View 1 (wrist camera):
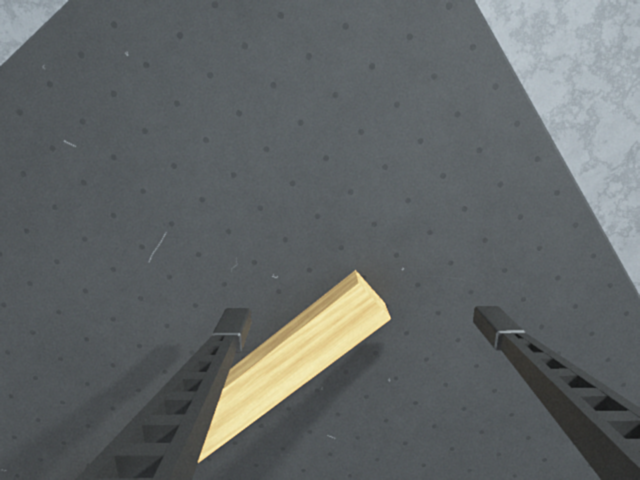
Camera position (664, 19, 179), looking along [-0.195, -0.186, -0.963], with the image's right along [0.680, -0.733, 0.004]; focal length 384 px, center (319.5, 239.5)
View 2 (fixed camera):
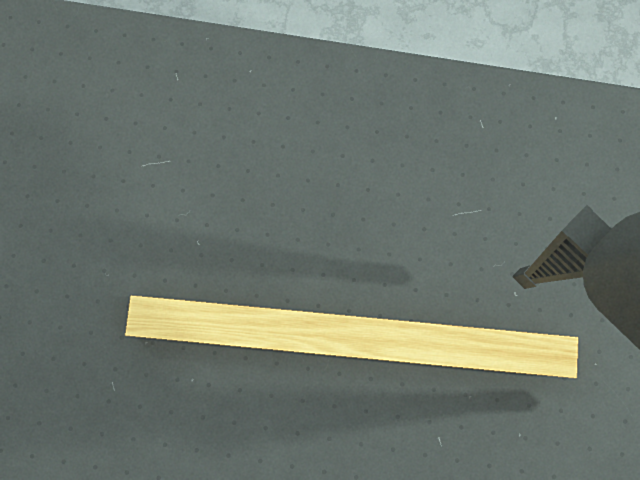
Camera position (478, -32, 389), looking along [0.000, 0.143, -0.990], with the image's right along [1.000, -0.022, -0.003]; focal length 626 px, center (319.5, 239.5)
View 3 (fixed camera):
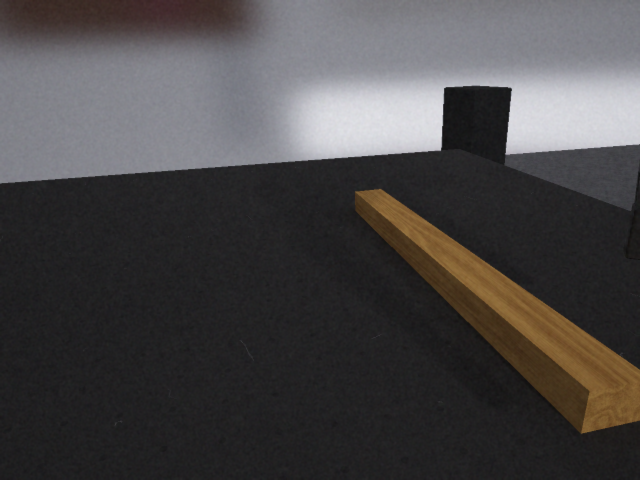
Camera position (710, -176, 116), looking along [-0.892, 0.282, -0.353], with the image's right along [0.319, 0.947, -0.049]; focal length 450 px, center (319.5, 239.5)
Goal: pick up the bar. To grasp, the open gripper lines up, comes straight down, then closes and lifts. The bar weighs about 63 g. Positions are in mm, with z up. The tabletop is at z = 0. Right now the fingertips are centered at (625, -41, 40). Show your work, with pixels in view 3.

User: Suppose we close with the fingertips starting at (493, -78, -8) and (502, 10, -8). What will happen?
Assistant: Open fingertips: (370, 293) and (504, 273)
Their height above the table: -8 mm
Way in: a finger hits the table at (355, 285).
Answer: A finger hits the table on the way in.
